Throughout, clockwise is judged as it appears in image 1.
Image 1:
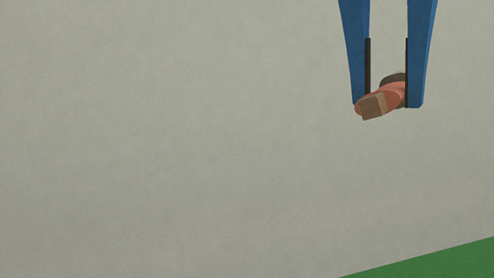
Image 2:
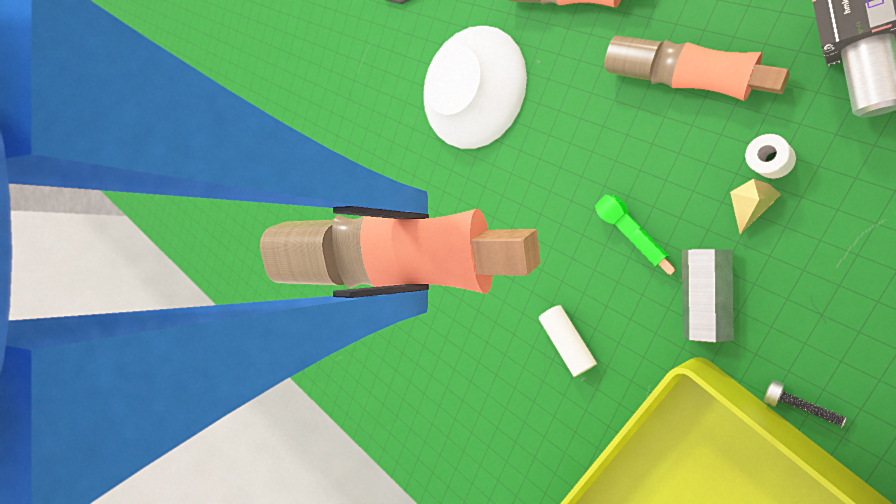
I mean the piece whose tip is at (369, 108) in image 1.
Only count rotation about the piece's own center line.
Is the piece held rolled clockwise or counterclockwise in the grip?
counterclockwise
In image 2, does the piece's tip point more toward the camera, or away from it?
toward
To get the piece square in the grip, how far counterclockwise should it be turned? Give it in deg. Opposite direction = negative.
-17
